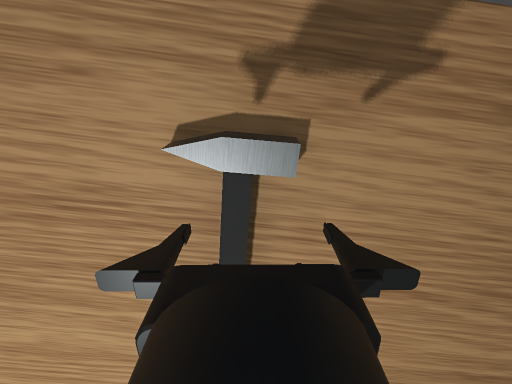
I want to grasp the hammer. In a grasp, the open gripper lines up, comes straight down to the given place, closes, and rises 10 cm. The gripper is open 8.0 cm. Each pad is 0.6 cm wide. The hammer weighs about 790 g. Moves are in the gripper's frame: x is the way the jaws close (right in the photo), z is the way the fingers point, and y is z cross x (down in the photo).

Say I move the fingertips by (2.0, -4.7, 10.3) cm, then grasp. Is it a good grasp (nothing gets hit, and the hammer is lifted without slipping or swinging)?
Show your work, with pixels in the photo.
Open fingertips: (233, 124) and (323, 123)
Their height above the table: 1.5 cm
Way in: clear.
Between the pads: nothing. They close 0.6 cm to the side of it.
Answer: No.

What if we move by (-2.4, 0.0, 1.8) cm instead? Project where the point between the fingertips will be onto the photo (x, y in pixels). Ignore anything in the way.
(221, 214)

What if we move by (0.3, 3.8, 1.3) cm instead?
(262, 265)
